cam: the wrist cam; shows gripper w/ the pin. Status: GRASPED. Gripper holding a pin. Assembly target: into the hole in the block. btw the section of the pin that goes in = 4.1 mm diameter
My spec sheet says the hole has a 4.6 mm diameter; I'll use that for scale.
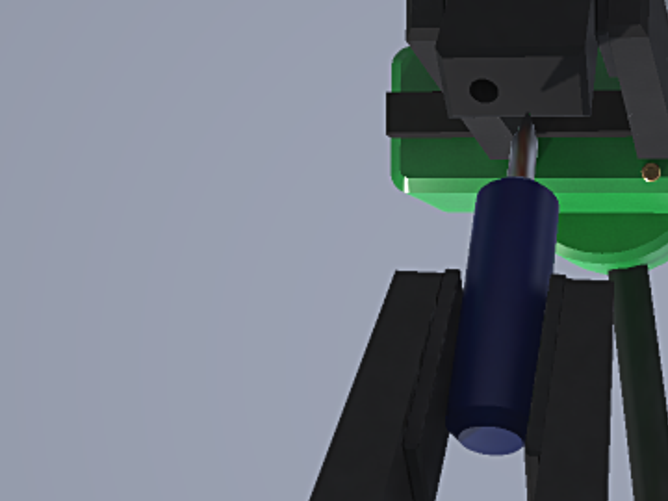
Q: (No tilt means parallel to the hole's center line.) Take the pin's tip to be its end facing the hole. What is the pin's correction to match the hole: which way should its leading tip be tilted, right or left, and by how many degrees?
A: Right, 2 degrees

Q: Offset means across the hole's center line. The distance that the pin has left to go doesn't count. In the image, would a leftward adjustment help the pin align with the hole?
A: Yes

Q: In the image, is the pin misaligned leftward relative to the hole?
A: No

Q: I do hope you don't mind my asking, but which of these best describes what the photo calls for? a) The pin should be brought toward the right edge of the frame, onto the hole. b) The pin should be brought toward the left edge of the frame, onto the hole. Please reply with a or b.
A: b

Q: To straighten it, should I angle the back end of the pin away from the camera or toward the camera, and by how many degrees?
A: Toward the camera, 8 degrees
